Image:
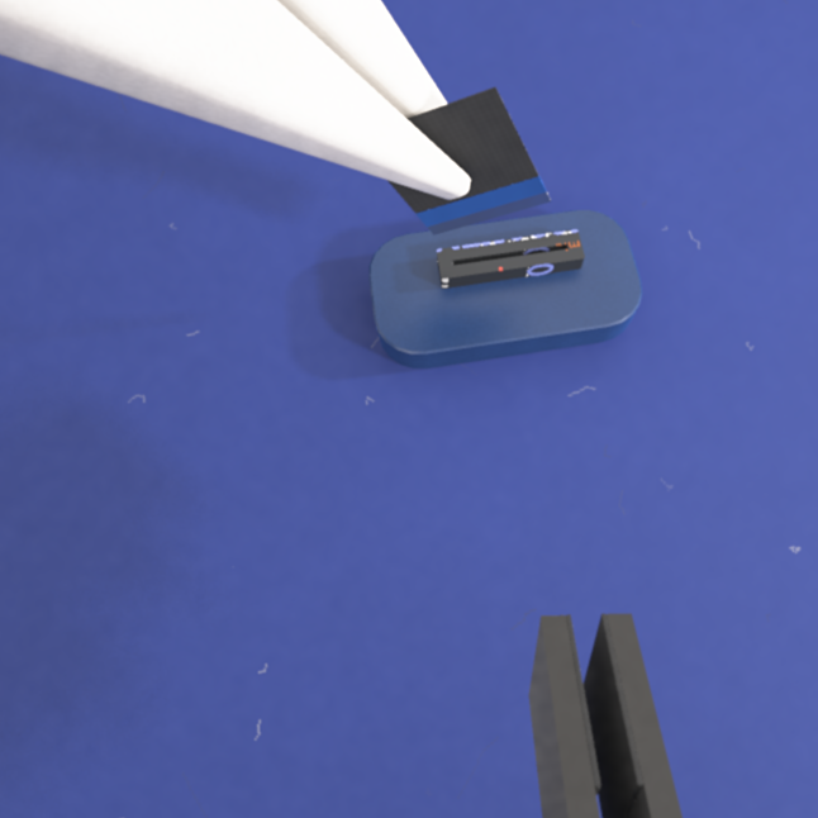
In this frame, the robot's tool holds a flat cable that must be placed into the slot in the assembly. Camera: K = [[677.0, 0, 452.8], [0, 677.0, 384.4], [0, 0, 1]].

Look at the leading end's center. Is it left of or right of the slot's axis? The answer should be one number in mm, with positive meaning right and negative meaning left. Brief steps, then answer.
Leading end at (490,218), slot at (510,253)
Gap along the axis ≈ 16.8 mm
Pushed straight in, it lands at (487,258)
Its miss has a component of 22.2 px left
Scale that way ≈ 4.01 px/mm
Offset = 22.2 / 4.01 = 5.5 mm
Answer: -5.5
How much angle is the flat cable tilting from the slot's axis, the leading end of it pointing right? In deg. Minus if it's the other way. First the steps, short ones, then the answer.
Leading end at (490,218)
30 mm back along its center line: (437,139)
If it were straight, that would be at (497,121)
The difference has a component of 58.0 px left
At about 5.36 px/mm, that's 58.0 / 5.36 = 10.8 mm
Its rear end leans asin(10.8 / 30) = 21° that way, so its leading end points right
Answer: 21
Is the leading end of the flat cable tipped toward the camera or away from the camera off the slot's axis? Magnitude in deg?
Away, 7°
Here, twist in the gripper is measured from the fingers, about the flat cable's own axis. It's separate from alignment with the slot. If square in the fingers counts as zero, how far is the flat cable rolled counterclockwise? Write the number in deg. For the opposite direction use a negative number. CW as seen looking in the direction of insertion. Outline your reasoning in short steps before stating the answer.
Across its leading end, its midline runs from (436,233) to (547,201)
Square in the fingers, that would run from (437,221) to (548,214)
So it's rolled about 13° counterclockwise
Answer: 13
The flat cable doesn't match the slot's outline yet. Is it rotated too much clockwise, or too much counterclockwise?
It's rotated too much clockwise.
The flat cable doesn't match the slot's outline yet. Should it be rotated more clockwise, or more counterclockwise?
It should be rotated more counterclockwise.
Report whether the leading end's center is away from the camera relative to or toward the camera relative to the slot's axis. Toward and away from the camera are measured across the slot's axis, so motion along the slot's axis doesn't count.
Toward
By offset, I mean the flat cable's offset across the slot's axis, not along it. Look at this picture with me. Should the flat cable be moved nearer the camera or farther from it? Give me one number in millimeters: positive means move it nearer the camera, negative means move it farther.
-1.8 mm
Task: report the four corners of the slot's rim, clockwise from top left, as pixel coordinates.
(452,259), (566,243), (568,248), (453,264)
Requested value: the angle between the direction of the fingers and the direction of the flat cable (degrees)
16°
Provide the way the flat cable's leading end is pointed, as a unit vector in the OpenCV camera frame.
[0.38, 0.28, 0.88]
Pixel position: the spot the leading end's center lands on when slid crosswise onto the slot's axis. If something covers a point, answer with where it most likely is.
(515,213)
